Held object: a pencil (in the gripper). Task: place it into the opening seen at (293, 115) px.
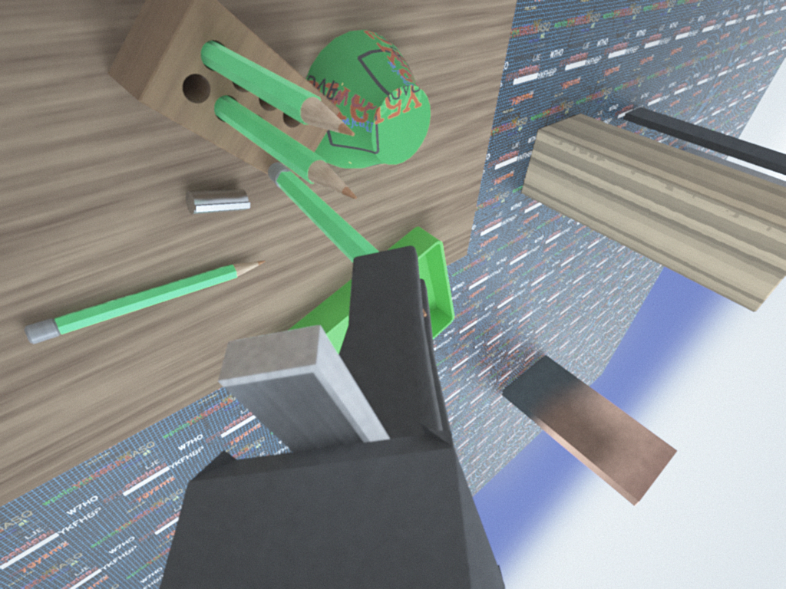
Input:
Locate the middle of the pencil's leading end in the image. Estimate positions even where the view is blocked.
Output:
(276, 171)
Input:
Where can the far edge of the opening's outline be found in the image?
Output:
(301, 121)
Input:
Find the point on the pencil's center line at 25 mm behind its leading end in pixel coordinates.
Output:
(297, 191)
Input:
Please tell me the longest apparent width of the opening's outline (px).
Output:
25
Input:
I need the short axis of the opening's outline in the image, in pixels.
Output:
20
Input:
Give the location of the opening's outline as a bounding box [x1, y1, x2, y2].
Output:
[282, 103, 303, 127]
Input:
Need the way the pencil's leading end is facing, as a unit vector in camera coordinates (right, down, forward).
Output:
[-0.52, -0.52, 0.68]
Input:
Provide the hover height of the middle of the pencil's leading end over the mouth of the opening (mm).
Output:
3.2
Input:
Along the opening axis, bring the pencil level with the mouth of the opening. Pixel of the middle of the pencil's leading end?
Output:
(273, 168)
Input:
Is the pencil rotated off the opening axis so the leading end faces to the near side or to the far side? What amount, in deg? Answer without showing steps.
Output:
11 degrees to the far side
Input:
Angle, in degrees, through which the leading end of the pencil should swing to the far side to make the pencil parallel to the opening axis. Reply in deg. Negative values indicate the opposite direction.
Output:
-11
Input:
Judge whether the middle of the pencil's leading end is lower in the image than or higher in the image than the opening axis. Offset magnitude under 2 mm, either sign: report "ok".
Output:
Lower
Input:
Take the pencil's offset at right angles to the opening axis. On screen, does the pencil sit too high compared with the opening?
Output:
No
